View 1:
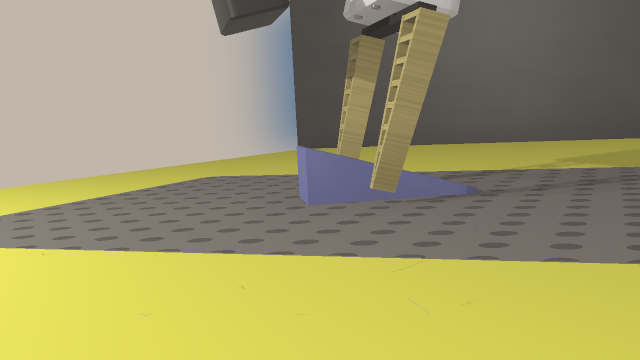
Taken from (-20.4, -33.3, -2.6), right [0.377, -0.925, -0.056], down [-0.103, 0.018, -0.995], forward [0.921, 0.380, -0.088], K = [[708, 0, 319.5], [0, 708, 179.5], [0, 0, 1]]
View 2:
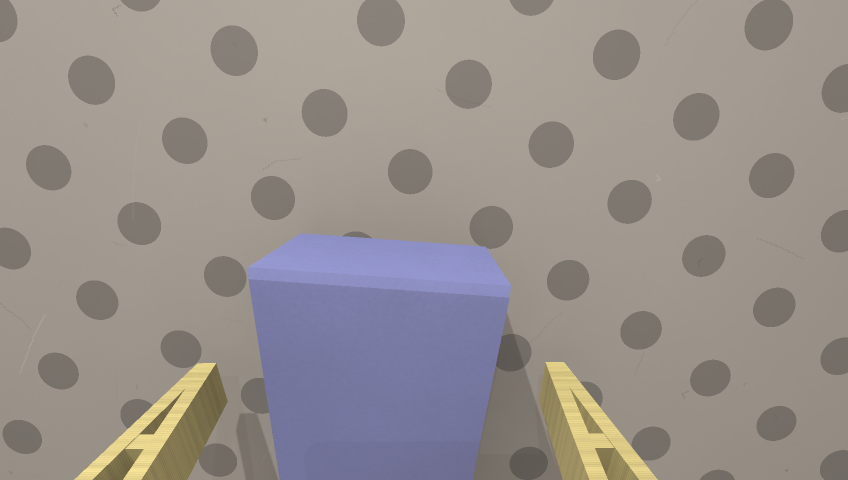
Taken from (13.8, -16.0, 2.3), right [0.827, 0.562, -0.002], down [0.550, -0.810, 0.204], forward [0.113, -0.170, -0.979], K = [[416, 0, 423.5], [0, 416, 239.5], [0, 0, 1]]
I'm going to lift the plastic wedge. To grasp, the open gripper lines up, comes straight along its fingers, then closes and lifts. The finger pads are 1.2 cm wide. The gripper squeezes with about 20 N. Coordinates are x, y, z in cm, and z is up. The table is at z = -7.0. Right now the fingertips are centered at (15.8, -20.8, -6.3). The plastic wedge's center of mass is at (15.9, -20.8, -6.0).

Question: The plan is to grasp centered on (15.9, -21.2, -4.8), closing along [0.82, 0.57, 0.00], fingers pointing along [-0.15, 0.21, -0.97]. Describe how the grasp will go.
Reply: The fingers miss it, and close on air.
